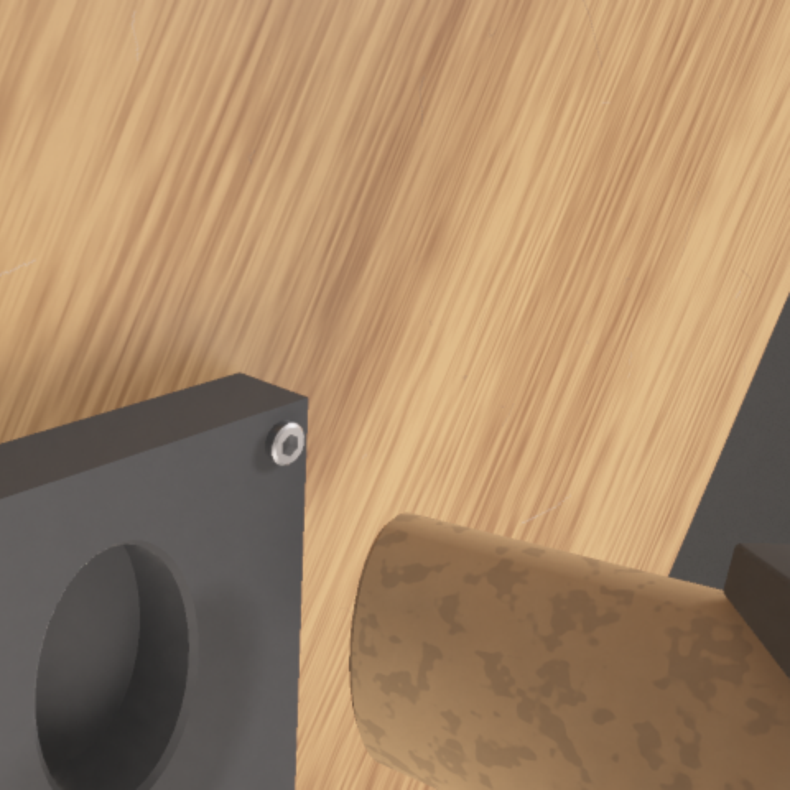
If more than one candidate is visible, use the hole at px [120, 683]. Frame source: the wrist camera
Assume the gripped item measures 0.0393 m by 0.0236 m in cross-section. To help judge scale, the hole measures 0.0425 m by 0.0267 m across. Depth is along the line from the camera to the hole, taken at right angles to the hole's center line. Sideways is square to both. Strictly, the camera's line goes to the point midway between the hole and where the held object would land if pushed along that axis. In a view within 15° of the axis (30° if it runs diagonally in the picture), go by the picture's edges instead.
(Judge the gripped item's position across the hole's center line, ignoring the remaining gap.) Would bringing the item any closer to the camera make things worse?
No

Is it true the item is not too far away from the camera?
No

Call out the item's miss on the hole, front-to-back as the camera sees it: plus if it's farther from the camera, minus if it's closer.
+25.3 mm

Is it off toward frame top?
Yes

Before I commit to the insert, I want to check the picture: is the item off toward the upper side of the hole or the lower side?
It's off toward the upper side in the picture.

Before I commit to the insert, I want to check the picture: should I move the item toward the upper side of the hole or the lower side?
Move it toward the lower side in the picture.

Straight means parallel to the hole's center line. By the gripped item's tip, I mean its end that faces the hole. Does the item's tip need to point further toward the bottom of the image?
No

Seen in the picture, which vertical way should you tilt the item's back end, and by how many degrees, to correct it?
Down, 10°

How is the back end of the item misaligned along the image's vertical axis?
Tilted up

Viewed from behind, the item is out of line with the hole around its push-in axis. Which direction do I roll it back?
Counterclockwise

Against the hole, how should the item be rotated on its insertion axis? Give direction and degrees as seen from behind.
Anticlockwise 2°

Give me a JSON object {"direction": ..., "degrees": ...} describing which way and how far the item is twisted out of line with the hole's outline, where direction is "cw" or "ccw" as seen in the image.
{"direction": "cw", "degrees": 2}

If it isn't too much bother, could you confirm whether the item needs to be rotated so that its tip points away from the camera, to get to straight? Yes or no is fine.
Yes

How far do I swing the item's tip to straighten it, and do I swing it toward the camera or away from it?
2°, away from the camera
